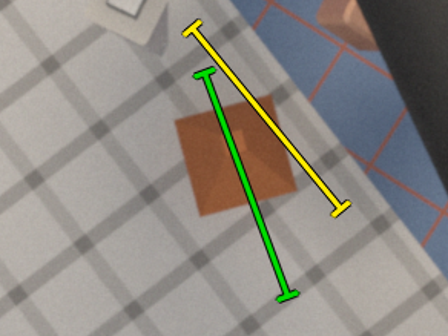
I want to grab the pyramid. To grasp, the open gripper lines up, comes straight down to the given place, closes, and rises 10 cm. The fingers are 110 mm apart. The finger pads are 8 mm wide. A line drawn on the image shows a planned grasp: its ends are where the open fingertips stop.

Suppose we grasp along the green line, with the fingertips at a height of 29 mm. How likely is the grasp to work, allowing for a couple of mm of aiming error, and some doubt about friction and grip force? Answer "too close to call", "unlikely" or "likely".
likely
